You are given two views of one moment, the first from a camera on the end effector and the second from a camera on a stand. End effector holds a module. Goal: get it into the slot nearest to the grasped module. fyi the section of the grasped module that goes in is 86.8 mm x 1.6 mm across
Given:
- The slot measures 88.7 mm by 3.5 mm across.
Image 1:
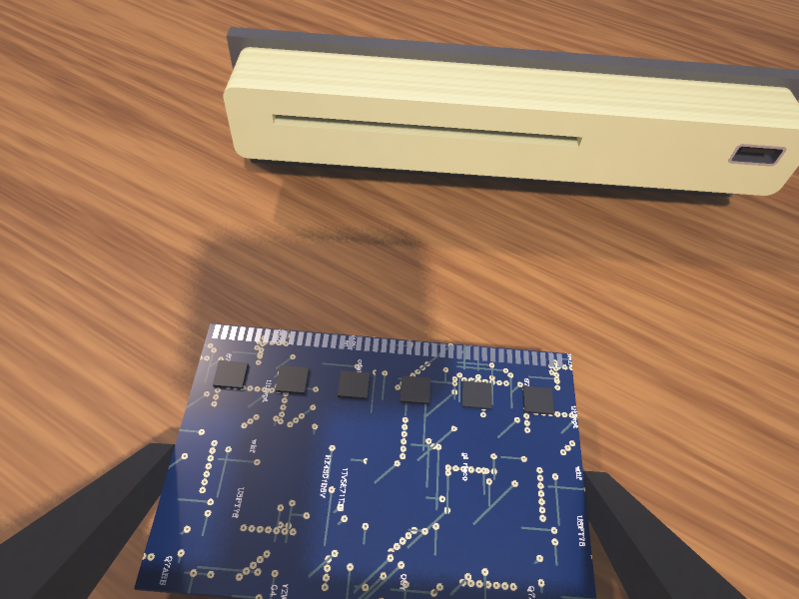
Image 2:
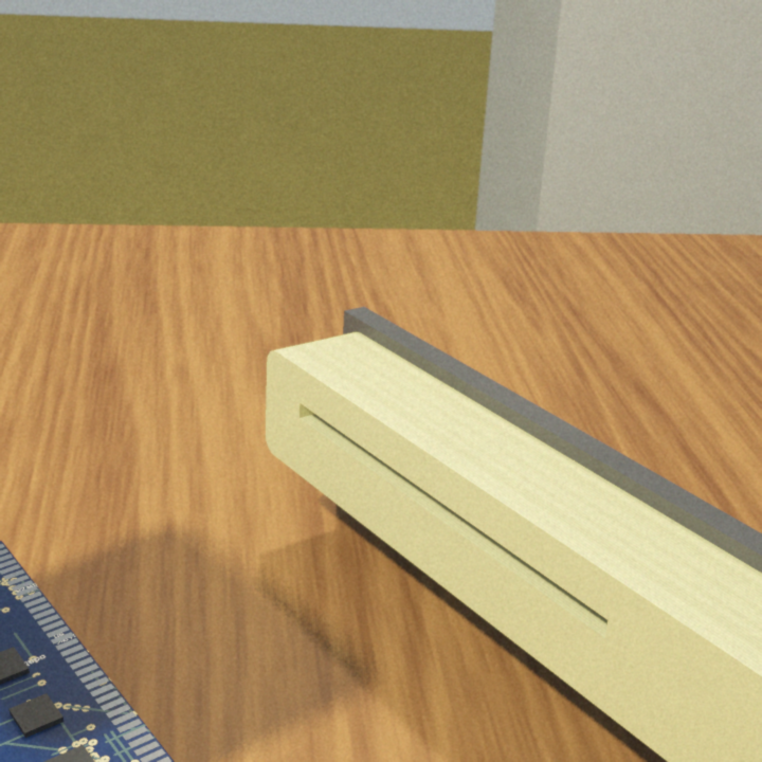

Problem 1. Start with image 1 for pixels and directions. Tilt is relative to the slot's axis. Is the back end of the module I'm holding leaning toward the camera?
No.
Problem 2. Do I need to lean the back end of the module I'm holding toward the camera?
Yes.
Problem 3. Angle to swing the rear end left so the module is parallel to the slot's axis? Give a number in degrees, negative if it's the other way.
-1.3
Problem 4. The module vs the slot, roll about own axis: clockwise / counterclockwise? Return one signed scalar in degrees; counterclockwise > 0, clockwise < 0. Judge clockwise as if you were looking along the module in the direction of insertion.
0.0
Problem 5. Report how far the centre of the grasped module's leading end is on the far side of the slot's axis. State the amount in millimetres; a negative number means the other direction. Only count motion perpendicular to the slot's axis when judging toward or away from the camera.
+15
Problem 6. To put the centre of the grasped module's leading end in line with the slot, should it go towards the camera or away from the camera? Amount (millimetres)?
towards, 15 mm
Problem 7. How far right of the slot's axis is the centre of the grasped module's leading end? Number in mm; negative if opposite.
-7
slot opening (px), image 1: (427, 130)
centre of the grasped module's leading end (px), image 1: (390, 339)
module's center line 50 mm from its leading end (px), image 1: (370, 566)
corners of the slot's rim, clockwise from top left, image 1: (273, 114), (581, 137), (577, 147), (274, 124)
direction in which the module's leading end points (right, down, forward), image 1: [0.07, -0.84, 0.54]
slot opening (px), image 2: (432, 505)
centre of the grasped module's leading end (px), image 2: (98, 666)
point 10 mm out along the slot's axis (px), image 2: (387, 519)
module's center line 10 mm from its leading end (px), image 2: (40, 690)
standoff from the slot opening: 62 mm
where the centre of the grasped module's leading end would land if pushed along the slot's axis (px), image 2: (405, 560)
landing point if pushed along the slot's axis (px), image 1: (401, 171)
